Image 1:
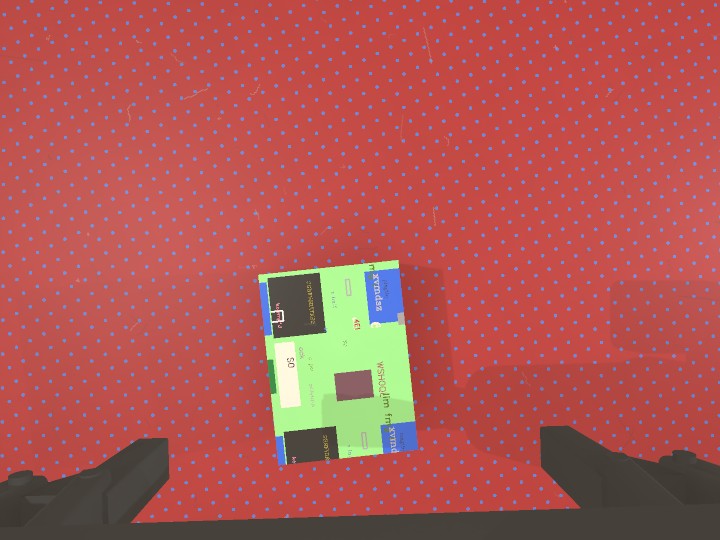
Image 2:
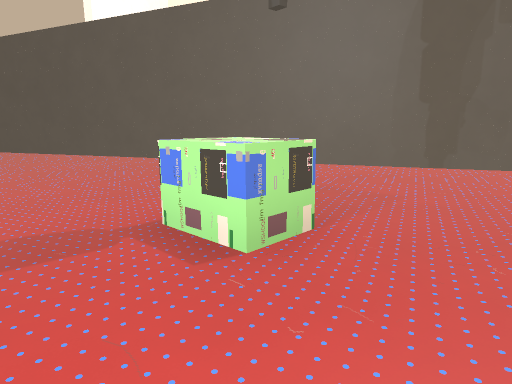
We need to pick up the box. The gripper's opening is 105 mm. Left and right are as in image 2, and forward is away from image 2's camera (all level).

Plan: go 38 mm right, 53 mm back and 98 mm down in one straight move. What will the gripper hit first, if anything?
Nothing
